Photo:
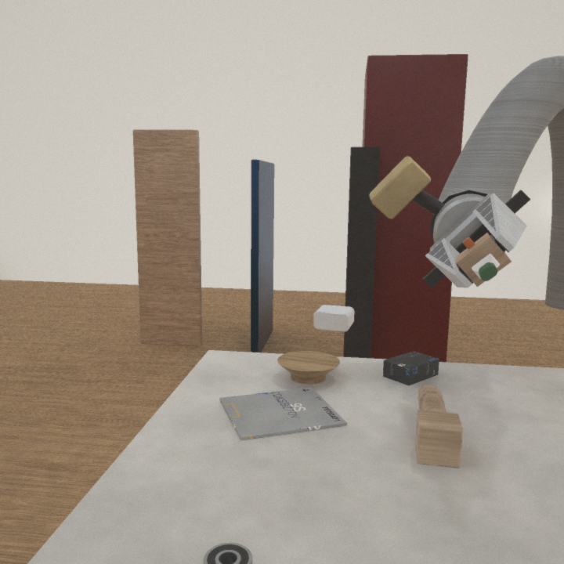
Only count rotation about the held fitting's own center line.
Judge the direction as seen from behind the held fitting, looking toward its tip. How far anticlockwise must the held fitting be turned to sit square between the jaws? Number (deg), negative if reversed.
-4.5
